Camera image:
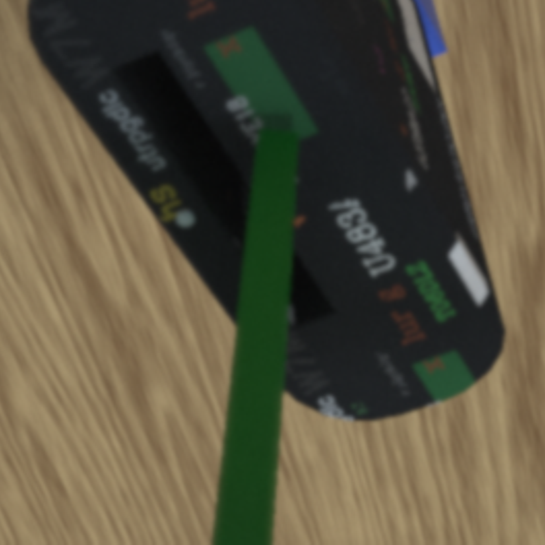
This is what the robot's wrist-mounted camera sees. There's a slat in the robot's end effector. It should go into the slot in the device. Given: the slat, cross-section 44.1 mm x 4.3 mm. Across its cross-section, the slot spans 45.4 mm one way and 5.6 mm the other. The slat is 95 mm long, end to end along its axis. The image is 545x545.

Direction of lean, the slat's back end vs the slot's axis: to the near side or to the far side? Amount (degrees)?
0°
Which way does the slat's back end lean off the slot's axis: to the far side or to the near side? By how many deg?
0°
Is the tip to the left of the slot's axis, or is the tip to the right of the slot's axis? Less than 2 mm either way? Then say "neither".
Right
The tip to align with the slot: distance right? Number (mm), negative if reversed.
-4
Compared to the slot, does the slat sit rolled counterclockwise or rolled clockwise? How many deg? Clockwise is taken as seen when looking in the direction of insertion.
28° clockwise
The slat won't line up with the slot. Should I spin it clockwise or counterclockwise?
Spin it 28° counterclockwise.
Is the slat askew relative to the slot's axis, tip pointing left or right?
Right
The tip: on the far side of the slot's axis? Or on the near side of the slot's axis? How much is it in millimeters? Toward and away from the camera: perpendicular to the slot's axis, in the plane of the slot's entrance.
9 mm to the far side
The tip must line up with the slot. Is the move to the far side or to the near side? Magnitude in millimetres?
9 mm to the near side
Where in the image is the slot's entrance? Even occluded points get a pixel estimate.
(230,199)
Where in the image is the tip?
(271,272)
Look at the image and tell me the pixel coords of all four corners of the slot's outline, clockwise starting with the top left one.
(112,70), (157,51), (336,314), (294,328)
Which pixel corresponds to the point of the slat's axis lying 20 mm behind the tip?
(258,426)
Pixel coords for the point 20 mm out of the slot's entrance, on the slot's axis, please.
(237,346)
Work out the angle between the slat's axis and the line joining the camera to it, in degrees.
48
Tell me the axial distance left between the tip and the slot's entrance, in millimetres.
2
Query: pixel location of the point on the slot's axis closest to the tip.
(231,214)
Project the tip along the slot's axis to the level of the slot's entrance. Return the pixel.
(270,256)
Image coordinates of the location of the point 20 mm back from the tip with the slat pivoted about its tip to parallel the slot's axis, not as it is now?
(283,426)
